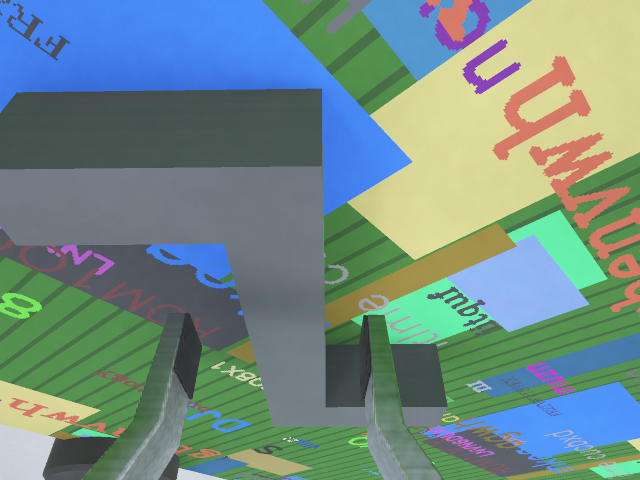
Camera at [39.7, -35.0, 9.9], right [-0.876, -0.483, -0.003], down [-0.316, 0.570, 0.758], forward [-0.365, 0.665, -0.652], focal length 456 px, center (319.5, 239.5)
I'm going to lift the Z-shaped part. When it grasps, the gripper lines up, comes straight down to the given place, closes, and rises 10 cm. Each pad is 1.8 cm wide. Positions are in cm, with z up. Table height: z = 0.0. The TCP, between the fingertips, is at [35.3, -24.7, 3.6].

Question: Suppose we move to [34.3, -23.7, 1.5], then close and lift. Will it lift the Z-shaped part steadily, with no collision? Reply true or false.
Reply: true

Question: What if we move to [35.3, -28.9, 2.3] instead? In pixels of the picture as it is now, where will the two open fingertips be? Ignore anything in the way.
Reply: [264, 201] and [458, 203]

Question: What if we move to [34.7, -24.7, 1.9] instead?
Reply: [227, 287] and [375, 288]
